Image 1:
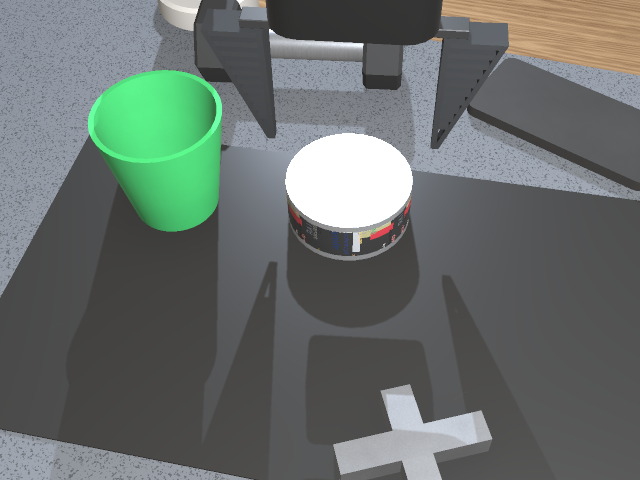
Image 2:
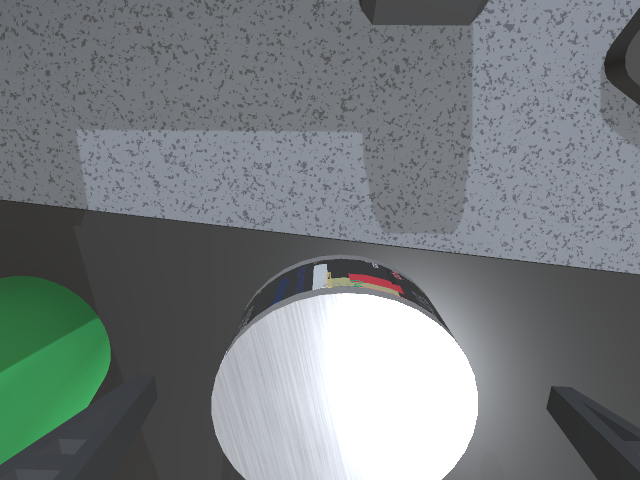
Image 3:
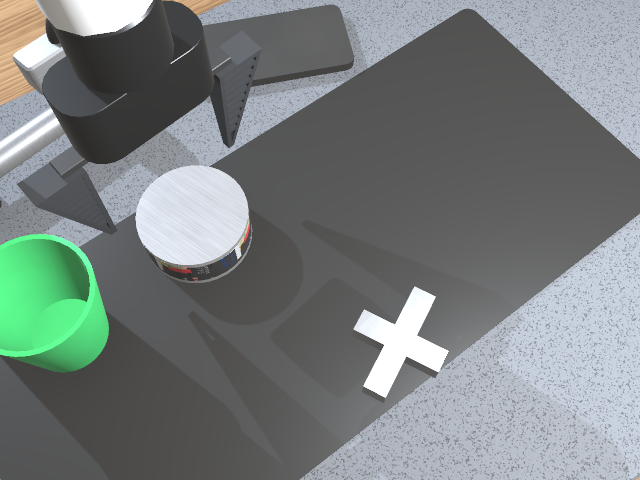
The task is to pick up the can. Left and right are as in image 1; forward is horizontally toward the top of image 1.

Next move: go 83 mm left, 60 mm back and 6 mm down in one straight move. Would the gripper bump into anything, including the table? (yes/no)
yes
